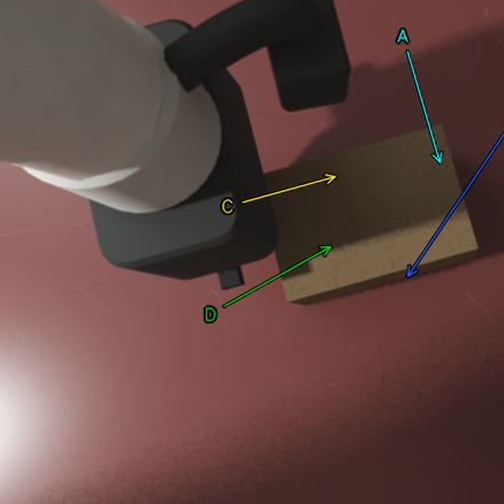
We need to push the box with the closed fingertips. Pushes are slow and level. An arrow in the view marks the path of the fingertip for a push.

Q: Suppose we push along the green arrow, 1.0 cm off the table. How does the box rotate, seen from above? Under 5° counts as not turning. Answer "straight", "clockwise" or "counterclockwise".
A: straight

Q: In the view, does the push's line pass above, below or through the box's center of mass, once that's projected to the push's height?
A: Through it

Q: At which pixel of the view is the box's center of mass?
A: (370, 219)

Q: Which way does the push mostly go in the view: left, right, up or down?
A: right

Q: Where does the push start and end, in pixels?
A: From (224, 306) to (330, 246)
